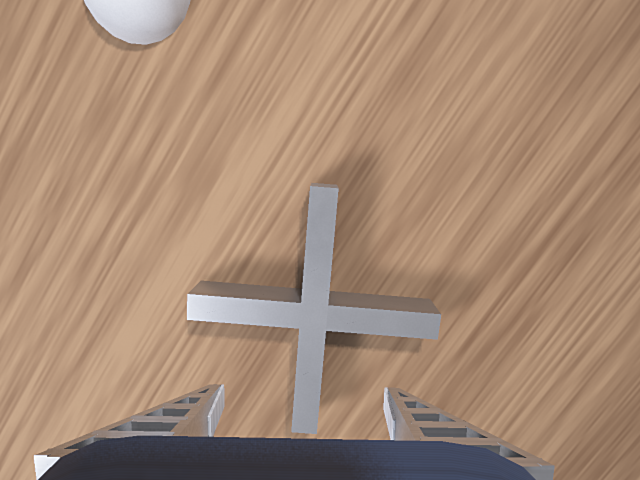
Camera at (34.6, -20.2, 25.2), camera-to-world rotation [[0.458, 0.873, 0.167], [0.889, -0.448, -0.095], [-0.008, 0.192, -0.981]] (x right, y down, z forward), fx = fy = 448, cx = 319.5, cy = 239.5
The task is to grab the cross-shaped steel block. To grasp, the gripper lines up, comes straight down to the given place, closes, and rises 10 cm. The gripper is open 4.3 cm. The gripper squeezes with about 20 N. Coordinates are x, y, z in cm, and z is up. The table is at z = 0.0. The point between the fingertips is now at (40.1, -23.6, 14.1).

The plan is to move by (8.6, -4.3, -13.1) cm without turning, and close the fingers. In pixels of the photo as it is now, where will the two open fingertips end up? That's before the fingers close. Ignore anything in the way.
(280, 424) and (352, 426)

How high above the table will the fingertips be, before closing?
1.0 cm

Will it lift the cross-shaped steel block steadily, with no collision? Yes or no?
No
